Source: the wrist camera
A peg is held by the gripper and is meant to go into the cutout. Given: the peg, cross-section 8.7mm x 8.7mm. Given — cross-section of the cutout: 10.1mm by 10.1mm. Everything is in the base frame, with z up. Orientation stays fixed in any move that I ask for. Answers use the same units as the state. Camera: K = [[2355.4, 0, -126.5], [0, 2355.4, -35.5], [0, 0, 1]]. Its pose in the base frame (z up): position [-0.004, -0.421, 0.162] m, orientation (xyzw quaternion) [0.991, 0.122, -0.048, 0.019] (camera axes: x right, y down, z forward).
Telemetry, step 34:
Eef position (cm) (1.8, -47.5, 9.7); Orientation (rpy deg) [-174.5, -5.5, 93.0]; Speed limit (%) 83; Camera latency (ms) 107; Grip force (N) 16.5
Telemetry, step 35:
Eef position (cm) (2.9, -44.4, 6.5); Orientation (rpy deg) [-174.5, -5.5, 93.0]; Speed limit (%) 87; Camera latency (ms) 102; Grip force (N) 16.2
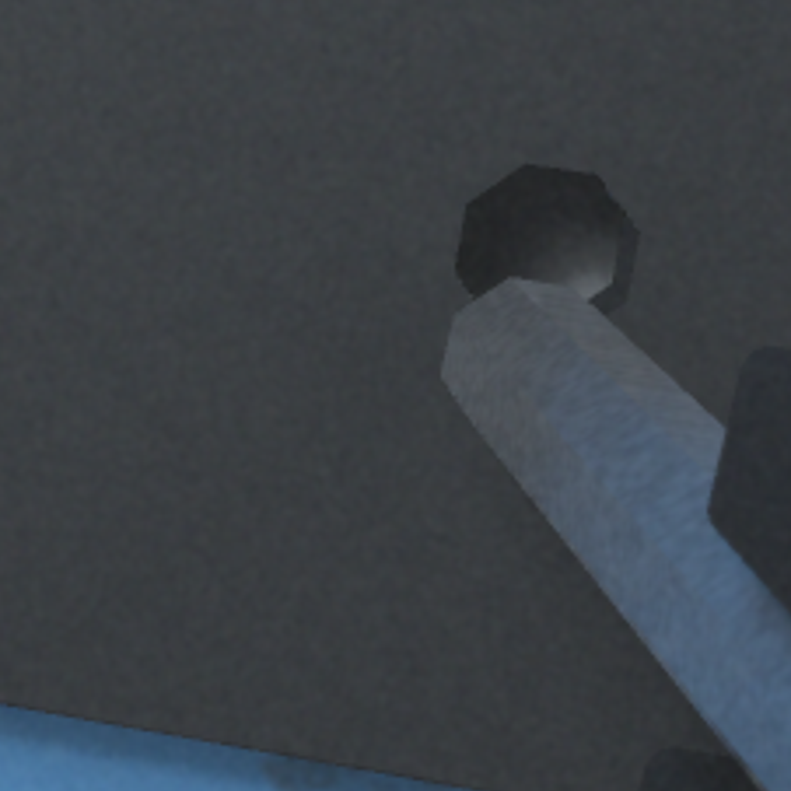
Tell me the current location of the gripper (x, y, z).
(2.9, -44.4, 6.5)
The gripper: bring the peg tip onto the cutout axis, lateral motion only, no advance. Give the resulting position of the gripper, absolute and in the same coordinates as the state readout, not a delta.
(3.1, -44.0, 6.5)
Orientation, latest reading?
[-174.5, -5.5, 93.0]
